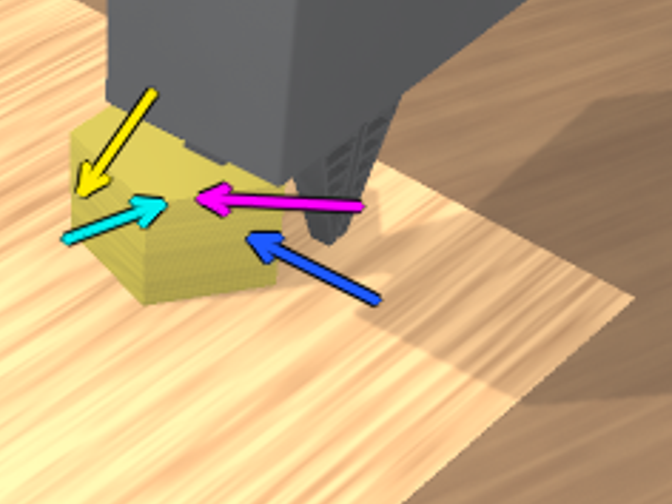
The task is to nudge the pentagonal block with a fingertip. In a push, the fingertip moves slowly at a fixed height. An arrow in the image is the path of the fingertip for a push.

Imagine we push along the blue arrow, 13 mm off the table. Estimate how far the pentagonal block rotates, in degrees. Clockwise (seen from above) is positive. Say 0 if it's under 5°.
0
